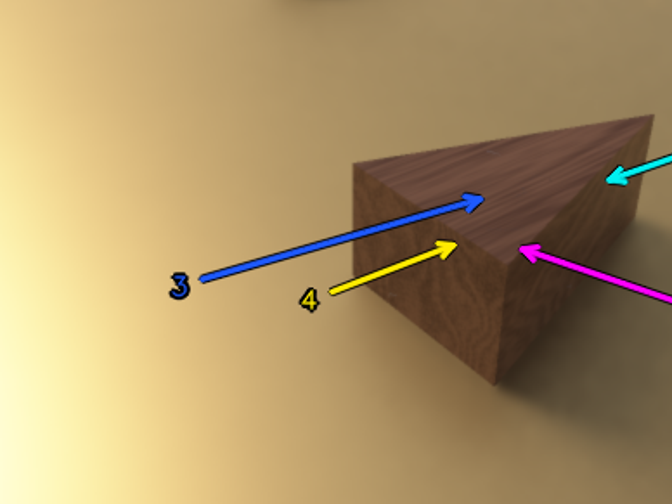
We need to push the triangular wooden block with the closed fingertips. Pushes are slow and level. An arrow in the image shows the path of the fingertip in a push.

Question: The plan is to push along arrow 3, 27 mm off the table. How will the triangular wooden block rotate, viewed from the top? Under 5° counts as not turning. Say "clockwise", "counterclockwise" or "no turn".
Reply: no turn
